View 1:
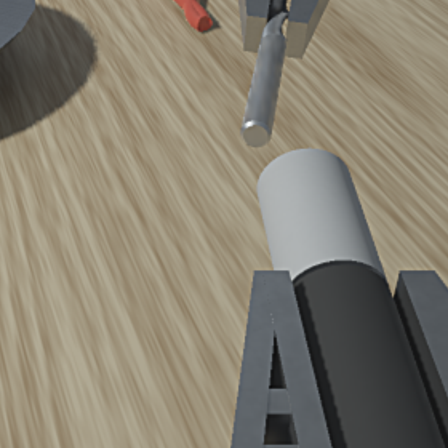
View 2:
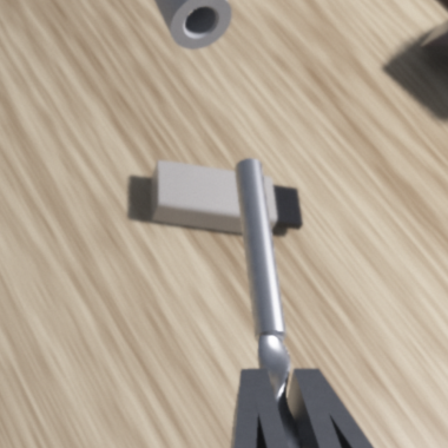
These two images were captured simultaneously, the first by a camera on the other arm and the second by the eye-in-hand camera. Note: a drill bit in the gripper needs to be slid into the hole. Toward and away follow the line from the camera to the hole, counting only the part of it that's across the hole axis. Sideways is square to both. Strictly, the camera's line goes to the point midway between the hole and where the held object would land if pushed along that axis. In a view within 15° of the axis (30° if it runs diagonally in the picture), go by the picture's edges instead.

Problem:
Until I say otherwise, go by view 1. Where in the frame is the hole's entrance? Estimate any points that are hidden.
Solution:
(303, 185)
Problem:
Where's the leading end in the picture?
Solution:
(255, 135)
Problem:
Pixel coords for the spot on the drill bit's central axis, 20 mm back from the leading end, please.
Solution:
(267, 74)
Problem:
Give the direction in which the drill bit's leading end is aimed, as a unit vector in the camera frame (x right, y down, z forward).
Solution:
[-0.24, 0.48, -0.85]
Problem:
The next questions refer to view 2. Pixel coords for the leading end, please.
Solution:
(247, 165)
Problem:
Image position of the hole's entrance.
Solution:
(201, 22)
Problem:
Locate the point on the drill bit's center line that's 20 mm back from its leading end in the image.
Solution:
(261, 269)
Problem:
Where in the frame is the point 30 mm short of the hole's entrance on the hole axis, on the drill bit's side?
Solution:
(265, 143)
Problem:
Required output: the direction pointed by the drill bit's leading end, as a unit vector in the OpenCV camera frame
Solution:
[-0.01, -0.86, 0.52]
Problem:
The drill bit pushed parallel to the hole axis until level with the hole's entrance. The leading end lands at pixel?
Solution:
(200, 70)
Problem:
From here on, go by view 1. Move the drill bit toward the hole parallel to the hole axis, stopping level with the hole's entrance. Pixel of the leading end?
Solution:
(282, 251)
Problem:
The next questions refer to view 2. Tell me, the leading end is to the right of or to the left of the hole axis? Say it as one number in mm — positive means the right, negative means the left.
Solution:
-3.8
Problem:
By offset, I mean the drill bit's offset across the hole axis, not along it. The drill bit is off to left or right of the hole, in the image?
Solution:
Left
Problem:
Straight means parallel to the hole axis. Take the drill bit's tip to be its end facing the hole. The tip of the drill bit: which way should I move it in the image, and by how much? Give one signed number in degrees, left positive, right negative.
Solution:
14°
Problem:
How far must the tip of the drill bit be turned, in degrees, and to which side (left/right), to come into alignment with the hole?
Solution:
14 degrees, left
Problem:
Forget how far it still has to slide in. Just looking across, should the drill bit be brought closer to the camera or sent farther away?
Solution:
closer
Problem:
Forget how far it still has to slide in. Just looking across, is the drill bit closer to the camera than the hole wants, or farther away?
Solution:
farther away
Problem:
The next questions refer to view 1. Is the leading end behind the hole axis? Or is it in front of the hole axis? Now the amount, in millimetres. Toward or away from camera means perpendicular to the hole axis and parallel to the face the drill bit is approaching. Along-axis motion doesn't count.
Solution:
9.6 mm behind
